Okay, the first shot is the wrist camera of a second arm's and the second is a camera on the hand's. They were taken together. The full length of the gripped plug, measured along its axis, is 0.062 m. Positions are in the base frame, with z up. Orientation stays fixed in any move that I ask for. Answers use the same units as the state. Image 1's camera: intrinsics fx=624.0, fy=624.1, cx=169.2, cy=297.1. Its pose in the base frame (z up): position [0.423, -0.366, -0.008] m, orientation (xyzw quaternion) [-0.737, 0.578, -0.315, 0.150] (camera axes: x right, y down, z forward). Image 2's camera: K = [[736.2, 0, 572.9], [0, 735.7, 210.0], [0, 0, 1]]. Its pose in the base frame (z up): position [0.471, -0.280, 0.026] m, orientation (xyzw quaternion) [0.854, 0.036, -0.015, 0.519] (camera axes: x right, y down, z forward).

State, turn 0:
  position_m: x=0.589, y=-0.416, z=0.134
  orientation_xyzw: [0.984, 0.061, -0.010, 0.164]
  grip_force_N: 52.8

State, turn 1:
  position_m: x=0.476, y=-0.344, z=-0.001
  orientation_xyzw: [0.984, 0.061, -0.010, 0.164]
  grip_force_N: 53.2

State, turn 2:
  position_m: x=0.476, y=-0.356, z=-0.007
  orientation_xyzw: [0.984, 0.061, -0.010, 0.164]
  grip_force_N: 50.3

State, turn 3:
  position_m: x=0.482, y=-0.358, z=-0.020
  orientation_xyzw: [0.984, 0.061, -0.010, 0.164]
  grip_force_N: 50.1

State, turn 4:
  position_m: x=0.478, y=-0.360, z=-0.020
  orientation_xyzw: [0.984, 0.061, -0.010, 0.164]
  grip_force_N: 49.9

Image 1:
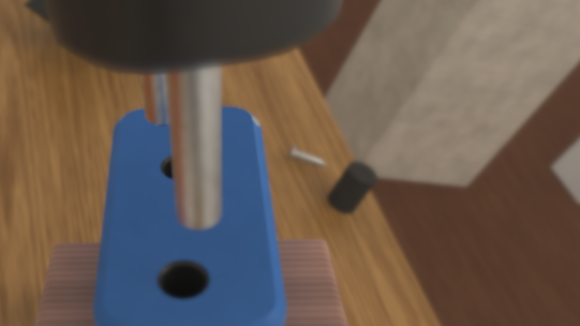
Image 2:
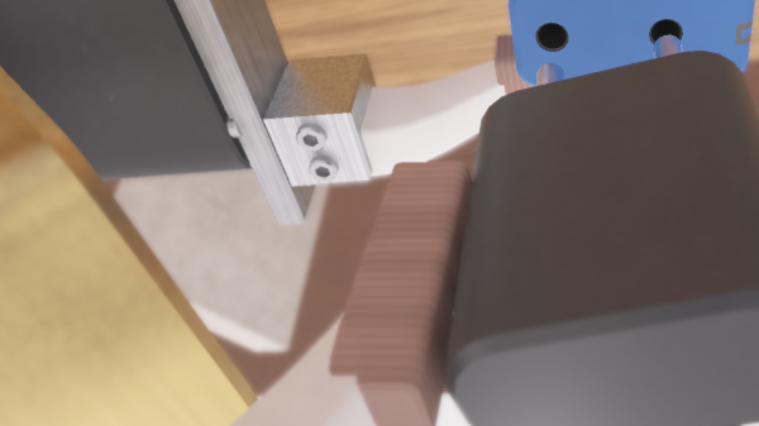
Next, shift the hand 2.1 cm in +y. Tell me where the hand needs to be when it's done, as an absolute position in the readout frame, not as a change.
x=0.478, y=-0.339, z=-0.020
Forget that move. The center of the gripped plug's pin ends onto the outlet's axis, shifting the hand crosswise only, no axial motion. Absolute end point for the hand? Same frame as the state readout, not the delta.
x=0.478, y=-0.360, z=-0.020
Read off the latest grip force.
49.9 N
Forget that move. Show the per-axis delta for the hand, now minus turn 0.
x=-0.111, y=0.056, z=-0.154
